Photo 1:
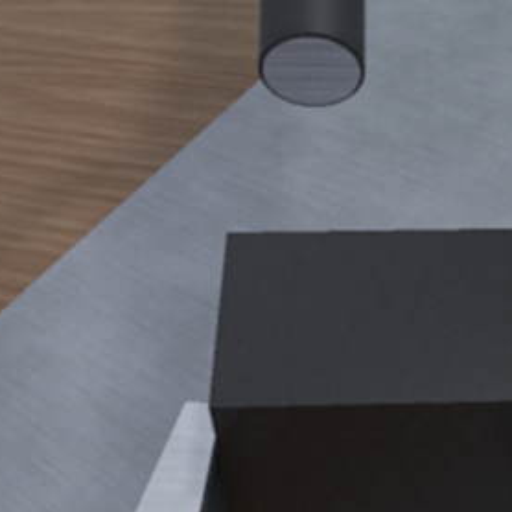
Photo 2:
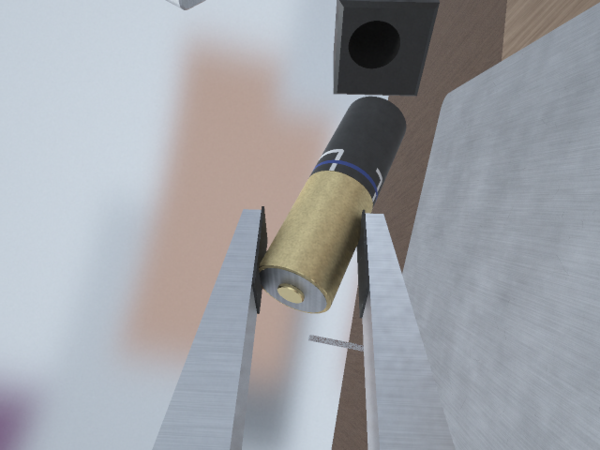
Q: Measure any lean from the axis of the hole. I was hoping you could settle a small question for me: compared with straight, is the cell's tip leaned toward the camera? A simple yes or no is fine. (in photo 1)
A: No
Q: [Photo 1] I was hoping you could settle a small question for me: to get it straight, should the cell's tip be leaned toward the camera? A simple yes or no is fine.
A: Yes
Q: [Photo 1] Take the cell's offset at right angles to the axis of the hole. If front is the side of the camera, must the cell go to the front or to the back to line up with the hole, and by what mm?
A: To the back, 3.8 mm.
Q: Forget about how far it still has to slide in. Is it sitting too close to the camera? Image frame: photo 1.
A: Yes
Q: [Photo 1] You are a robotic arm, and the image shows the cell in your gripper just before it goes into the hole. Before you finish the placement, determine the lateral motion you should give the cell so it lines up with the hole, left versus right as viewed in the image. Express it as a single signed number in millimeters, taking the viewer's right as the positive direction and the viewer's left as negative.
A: +7.7 mm
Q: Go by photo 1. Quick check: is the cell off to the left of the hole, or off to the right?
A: It's off to the left.
